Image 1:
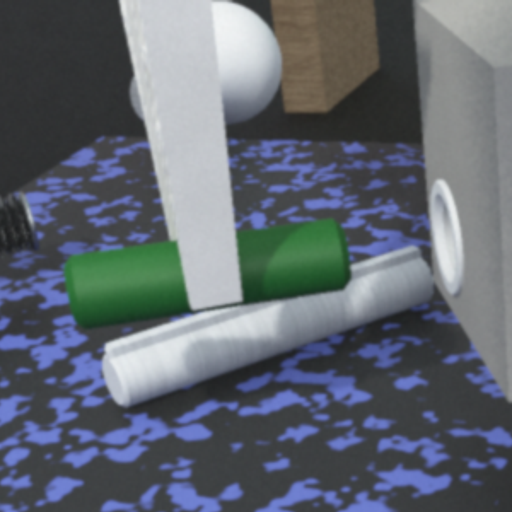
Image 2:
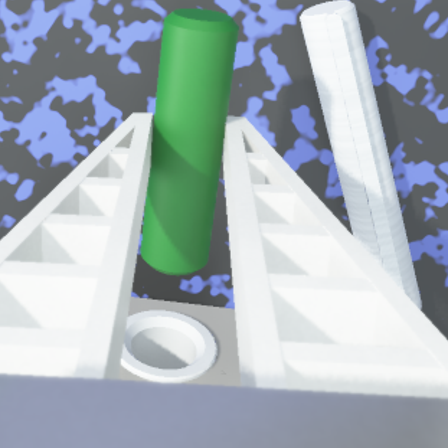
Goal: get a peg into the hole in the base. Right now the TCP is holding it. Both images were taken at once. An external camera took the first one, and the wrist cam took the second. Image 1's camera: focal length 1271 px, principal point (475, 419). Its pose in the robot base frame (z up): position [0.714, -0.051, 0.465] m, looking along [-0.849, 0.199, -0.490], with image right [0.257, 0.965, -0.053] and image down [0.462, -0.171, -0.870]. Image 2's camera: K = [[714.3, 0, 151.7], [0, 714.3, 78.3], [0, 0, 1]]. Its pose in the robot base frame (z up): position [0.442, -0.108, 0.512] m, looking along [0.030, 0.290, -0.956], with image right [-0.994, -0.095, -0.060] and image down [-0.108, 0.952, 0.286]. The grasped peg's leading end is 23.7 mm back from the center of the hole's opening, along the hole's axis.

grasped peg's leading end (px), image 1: (345, 253)
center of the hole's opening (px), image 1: (444, 238)
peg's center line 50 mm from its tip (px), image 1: (127, 285)
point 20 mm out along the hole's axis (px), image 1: (361, 250)
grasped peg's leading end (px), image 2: (173, 260)
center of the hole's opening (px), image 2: (164, 341)
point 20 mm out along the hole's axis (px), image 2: (172, 274)
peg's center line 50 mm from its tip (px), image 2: (196, 68)
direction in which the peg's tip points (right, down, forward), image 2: [-0.09, 0.95, 0.29]
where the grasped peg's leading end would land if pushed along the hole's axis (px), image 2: (164, 341)
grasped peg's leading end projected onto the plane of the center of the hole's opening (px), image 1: (444, 238)
